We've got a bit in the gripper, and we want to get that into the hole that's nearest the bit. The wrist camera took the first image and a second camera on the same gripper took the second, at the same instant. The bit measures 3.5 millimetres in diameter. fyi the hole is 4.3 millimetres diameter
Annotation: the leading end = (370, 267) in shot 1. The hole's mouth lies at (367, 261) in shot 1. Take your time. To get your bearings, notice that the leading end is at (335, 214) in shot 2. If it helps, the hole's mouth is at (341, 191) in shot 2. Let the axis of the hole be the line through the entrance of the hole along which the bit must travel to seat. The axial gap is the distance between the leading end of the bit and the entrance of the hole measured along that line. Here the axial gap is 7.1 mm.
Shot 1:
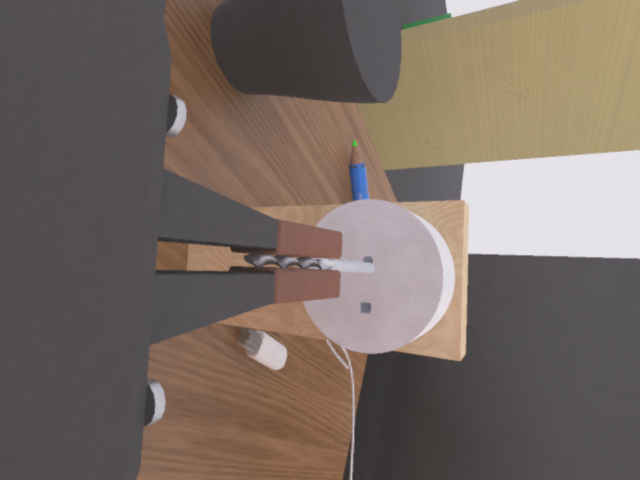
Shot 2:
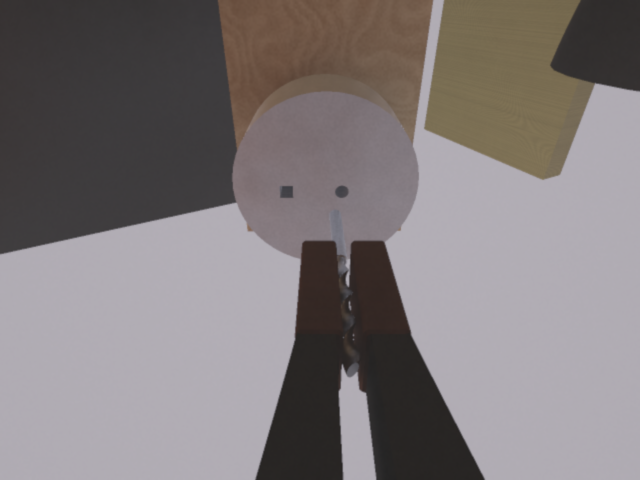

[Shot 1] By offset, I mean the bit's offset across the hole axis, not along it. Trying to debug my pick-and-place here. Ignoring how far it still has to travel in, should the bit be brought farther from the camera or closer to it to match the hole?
Farther
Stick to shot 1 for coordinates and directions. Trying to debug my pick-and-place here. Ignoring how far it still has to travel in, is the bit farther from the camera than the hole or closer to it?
Closer
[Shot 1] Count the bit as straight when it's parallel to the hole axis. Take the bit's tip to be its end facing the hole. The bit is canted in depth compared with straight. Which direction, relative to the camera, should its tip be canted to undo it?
Away from the camera
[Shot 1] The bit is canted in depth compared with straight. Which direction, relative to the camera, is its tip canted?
Toward the camera
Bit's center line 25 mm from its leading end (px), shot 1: (332, 265)
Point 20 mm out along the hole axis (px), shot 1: (345, 259)
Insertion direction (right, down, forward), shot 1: [0.47, 0.08, 0.88]
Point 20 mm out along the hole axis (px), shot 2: (345, 226)
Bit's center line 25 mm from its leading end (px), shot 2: (340, 257)
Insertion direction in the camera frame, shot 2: [0.00, -0.56, 0.83]
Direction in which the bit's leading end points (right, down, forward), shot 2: [-0.01, -0.48, 0.88]
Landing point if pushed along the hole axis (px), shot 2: (334, 203)
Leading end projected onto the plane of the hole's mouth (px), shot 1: (377, 268)
